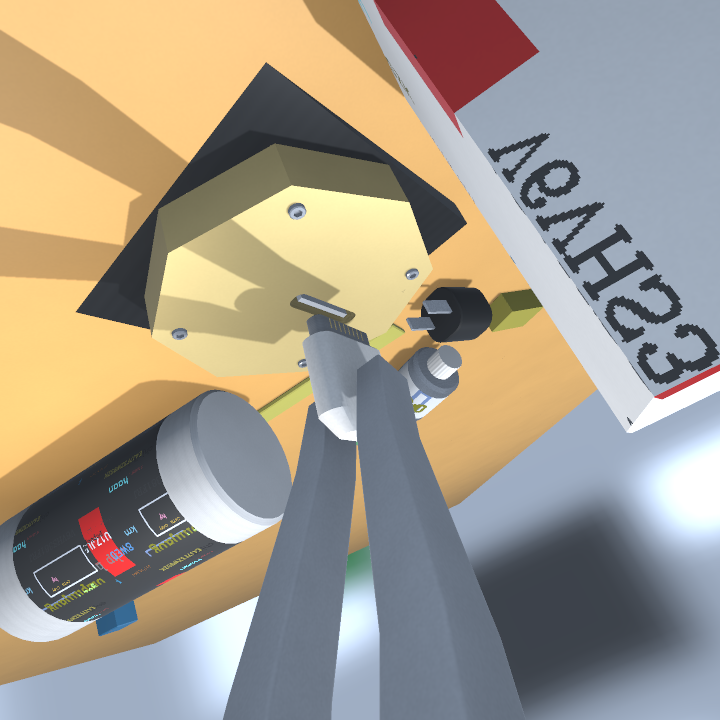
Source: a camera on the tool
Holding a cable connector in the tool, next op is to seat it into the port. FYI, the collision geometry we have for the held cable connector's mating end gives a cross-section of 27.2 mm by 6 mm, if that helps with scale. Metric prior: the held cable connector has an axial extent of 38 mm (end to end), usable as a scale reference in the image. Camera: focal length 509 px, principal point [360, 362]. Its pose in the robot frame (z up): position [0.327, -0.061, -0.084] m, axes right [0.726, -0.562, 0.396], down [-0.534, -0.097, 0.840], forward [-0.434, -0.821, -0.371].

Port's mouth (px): [324, 310]
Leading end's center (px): [338, 327]
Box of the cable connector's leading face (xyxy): [306, 313, 366, 340]
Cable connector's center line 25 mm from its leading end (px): [355, 397]
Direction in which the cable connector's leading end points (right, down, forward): [-0.24, -0.88, 0.40]
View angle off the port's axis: 55.9°
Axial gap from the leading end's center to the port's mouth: 6.4 mm
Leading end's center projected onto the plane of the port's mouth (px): [332, 312]
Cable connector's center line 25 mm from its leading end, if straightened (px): [363, 393]

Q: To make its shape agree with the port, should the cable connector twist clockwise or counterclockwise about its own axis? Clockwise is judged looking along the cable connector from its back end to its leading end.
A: Counterclockwise

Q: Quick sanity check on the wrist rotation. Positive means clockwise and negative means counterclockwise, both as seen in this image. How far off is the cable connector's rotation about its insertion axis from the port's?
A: 3.1°

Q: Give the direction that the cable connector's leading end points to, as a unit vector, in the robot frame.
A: [0.13, -0.11, -0.99]

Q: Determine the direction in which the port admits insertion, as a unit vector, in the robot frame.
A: [0.00, -0.11, -0.99]

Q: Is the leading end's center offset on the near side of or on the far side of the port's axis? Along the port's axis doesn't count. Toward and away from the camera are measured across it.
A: Far side

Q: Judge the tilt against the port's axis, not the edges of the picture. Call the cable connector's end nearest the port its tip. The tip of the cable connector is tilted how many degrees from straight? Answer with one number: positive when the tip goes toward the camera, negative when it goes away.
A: +3.5°

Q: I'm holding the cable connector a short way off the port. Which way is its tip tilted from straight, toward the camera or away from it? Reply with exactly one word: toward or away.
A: toward

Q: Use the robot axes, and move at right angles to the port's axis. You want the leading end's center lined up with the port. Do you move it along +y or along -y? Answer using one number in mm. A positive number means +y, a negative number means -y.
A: 3.7

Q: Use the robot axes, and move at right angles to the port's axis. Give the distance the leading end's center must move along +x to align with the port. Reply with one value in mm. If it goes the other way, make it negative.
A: -0.2

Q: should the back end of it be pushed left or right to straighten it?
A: right

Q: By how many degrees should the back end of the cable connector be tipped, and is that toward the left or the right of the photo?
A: 6.1°, toward the right.
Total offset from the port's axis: 3.7 mm
